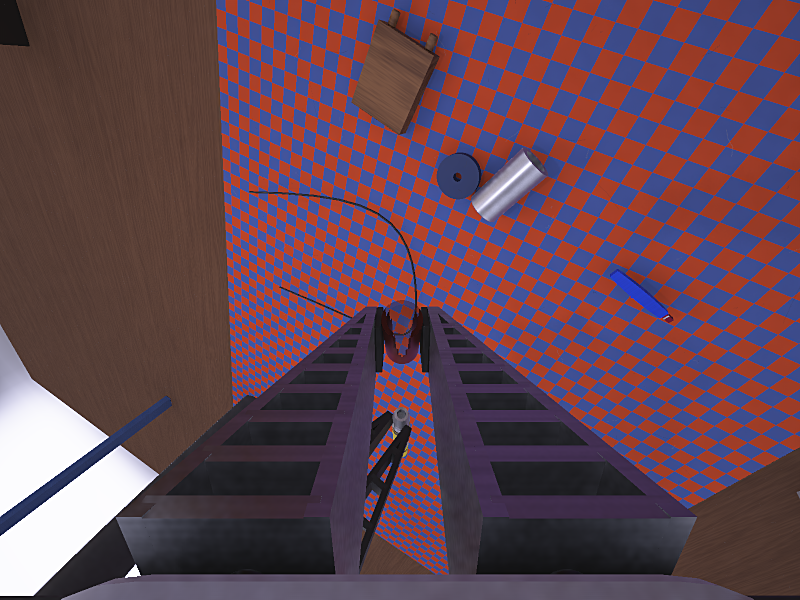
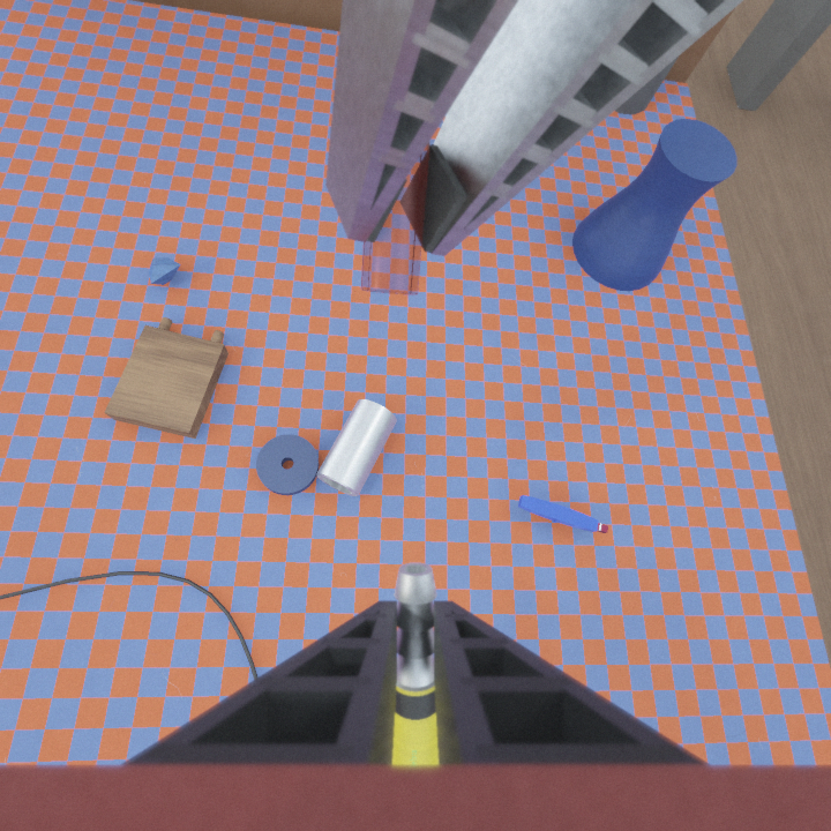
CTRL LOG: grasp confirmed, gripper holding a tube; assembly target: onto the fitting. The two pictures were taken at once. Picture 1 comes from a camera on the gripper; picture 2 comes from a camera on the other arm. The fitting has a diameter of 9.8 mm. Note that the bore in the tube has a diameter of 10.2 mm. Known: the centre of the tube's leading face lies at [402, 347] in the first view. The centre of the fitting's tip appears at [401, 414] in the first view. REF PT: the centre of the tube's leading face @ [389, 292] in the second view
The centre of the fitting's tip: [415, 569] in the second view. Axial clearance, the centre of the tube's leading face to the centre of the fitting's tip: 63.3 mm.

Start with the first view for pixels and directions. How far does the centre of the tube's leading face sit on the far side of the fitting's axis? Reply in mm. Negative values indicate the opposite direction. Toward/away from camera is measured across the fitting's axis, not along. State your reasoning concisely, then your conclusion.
The first view: leading end at [402, 347], fitting at [401, 414]
The second view: leading end at [389, 292], fitting at [415, 569]
Let g be the gap along the axis, d the offset away from the first view's camera, and s the offset to the right in the first view
s ≈ -0.1 mm
In the first view it looks 25.4 mm out along the axis: 0.24 g + 0.97 d = 25.4
In the second view it looks 61.6 mm out along the axis: 0.92 g + 0.32 d + 0.22 s = 61.6
Solving: g = 63.3 mm, d = 10.5 mm
Answer: 10.5
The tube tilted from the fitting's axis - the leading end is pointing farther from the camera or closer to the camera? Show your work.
Leading end at [402, 347]
30 mm back along its center line: [402, 322]
If it were straight, that would be at [402, 310]
The difference has a component of 11.1 px closer to the camera
At about 2.66 px/mm, that's 11.1 / 2.66 = 4.2 mm
Its tail end leans asin(4.2 / 30) = 8° that way, so its leading end points farther from the camera
Answer: Farther
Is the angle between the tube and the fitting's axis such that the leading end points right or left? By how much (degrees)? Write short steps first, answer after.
Leading end at [402, 347]
30 mm back along its center line: [402, 322]
If it were straight, that would be at [402, 310]
The difference has a component of 0.2 px left
At about 3.04 px/mm, that's 0.2 / 3.04 = 0.1 mm
Its tail end leans asin(0.1 / 30) = 0° that way
Answer: 0 deg
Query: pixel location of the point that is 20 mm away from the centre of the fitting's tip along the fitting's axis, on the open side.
[401, 403]
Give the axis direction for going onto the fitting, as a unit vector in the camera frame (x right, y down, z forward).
[0.00, 0.52, 0.85]
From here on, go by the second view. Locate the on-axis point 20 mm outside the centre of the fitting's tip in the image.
[415, 483]
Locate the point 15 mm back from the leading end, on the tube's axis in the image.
[393, 224]
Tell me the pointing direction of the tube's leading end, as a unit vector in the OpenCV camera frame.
[-0.08, 0.98, 0.21]
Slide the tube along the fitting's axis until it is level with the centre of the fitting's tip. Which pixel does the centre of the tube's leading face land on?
[390, 554]
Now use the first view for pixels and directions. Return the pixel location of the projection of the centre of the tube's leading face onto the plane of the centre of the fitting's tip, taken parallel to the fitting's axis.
[401, 394]
